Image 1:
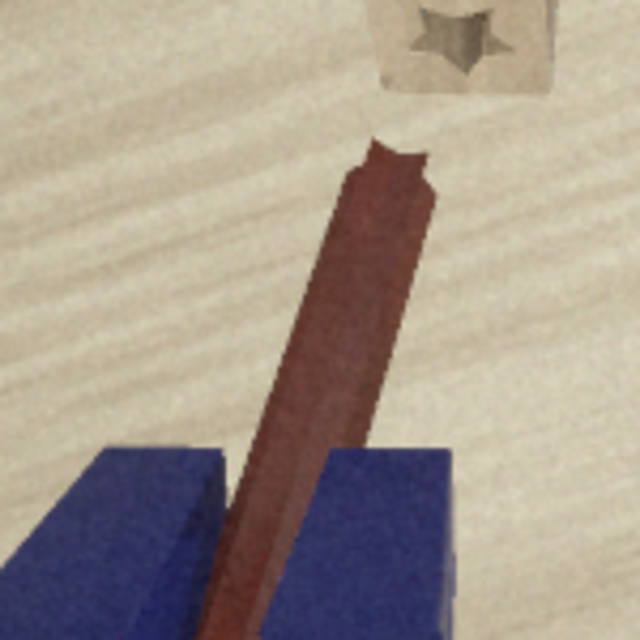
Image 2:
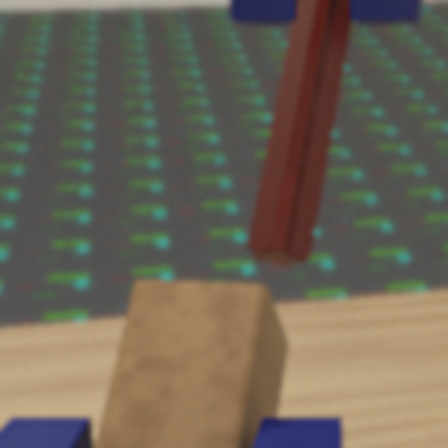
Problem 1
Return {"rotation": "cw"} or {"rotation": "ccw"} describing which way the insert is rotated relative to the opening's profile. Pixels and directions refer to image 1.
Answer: {"rotation": "cw"}
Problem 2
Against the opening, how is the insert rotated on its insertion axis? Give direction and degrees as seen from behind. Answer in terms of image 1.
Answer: Clockwise 13°
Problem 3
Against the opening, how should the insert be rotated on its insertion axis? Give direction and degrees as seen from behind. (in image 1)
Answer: Anticlockwise 13°
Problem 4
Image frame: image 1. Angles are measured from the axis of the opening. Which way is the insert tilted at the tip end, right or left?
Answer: Right
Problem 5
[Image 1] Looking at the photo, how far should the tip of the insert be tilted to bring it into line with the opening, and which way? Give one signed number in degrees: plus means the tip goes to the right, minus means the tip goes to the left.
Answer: -7°
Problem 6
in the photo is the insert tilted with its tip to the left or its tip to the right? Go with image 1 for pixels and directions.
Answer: right
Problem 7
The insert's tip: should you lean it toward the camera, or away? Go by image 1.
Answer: toward
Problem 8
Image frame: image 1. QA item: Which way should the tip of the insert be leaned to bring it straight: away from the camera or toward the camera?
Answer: The tip should be leaned 12° toward the camera.
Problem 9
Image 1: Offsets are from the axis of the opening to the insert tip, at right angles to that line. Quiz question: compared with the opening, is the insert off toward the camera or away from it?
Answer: Away from it
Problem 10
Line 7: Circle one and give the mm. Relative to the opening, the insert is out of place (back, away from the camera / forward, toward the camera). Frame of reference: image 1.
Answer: Back, away from the camera, 5.8 mm
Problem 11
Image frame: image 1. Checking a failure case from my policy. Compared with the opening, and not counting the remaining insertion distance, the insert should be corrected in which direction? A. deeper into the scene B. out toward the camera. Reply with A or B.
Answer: B
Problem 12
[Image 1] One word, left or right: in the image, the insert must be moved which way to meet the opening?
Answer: right
